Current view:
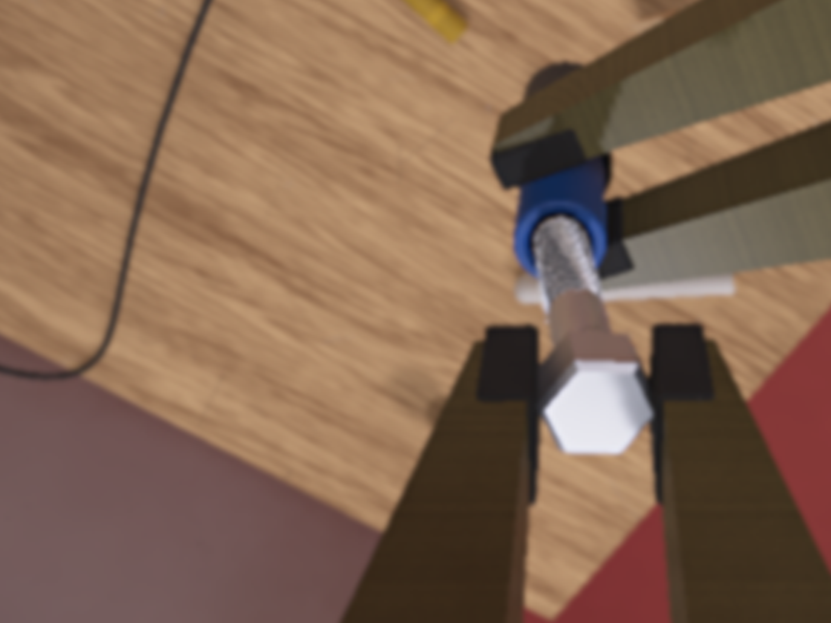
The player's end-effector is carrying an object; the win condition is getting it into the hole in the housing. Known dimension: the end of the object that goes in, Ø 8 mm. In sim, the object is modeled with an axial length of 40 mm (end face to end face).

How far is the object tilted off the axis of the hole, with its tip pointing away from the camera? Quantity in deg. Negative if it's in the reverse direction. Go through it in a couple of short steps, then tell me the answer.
If it were straight, the object would be seen about 30° from end-on
It's seen about 30° from end-on
Its tail end leans 30 - 30 = 0°
Answer: 0
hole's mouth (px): [559, 244]
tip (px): [559, 240]
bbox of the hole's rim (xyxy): [527, 216, 591, 271]
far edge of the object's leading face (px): [558, 263]
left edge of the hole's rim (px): [527, 242]
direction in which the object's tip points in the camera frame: [-0.13, -0.36, 0.93]
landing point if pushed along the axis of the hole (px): [559, 234]
